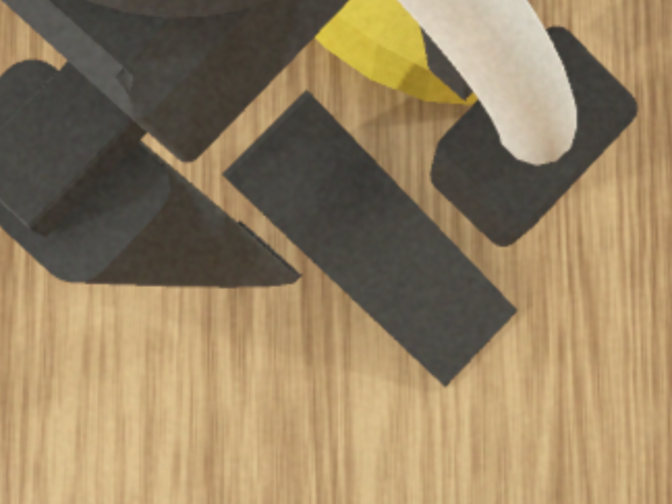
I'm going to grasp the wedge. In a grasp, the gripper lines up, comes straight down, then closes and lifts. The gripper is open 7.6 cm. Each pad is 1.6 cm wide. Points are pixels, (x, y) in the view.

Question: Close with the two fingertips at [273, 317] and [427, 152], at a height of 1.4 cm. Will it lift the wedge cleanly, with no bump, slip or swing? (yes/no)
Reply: yes
